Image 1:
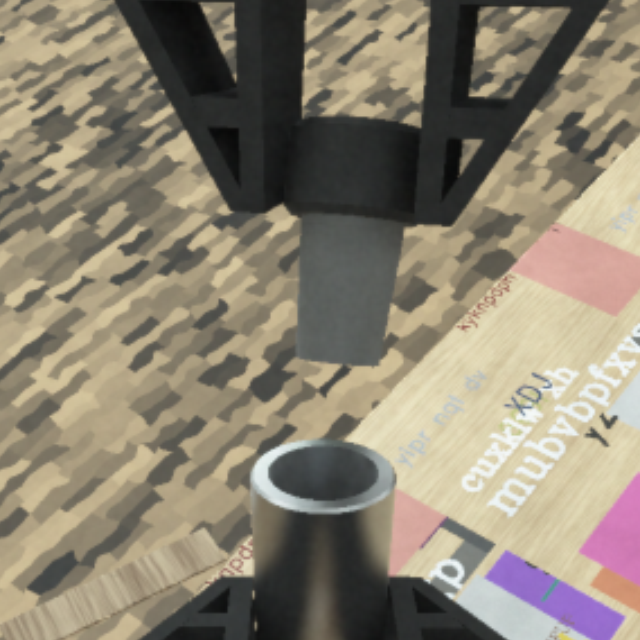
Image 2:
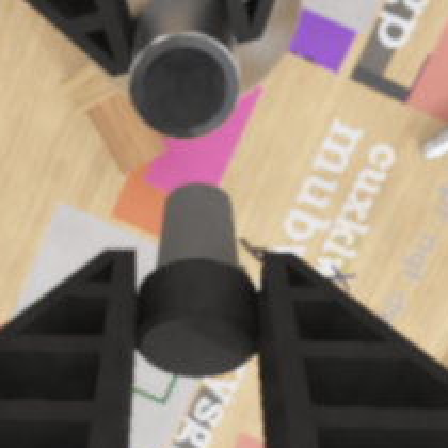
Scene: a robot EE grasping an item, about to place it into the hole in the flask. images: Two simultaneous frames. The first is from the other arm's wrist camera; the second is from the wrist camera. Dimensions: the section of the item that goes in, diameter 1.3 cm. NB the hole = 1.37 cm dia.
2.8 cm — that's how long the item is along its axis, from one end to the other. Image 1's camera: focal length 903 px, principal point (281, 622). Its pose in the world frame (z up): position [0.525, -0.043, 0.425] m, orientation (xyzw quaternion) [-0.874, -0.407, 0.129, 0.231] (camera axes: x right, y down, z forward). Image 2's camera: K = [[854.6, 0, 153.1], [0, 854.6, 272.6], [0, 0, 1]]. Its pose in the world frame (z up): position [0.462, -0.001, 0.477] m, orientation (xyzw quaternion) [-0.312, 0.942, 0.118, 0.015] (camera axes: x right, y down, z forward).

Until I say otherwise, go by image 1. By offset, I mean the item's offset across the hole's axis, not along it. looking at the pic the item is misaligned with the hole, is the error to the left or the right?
to the right

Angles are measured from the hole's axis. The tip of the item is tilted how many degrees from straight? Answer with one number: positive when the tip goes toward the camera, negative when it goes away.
+18.9°

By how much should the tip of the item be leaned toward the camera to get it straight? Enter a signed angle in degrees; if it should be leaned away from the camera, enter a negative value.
-18.9°

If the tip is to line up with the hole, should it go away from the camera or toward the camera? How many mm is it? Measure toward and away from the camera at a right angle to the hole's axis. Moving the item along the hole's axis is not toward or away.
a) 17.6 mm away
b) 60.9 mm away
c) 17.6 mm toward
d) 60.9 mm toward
c

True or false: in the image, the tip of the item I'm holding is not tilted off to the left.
False

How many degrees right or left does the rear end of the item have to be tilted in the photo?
4.8° left.
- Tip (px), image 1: (337, 361)
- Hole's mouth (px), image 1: (323, 471)
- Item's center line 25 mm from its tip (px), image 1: (360, 154)
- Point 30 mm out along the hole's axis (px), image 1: (328, 215)
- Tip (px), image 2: (198, 206)
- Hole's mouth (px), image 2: (184, 88)
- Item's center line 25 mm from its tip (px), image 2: (197, 333)
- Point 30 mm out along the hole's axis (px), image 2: (183, 171)
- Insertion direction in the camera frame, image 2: [0.03, -0.54, 0.84]
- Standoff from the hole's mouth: 7.0 mm
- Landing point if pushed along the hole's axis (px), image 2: (197, 186)
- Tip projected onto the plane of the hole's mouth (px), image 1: (336, 409)

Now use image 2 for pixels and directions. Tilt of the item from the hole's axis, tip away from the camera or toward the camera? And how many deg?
Toward, 19.4 deg
